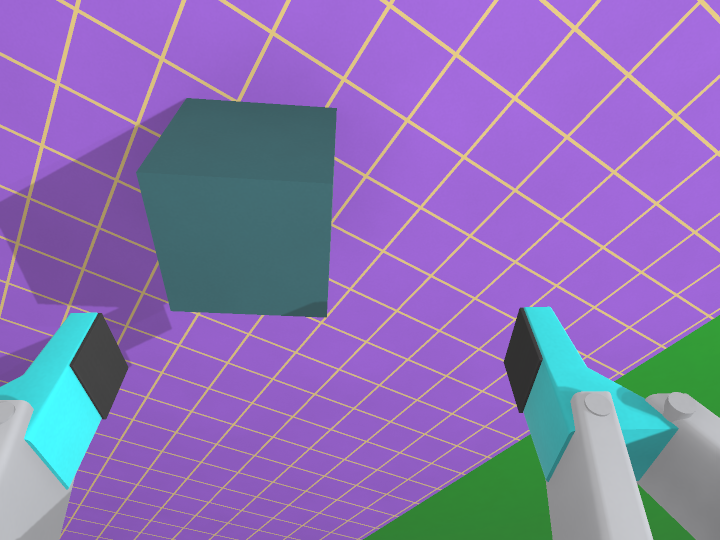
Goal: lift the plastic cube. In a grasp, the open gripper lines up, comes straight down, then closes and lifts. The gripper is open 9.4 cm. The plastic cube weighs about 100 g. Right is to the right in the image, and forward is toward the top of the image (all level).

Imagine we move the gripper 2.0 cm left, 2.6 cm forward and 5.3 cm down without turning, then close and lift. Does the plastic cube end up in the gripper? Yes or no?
Yes

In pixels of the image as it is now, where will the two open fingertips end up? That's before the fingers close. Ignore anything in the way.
(84, 140) and (413, 136)

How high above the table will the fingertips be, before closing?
2.5 cm

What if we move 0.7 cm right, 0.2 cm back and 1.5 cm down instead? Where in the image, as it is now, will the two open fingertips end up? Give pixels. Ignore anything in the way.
(166, 301) and (521, 296)

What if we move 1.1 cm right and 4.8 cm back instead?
(205, 446) and (516, 441)
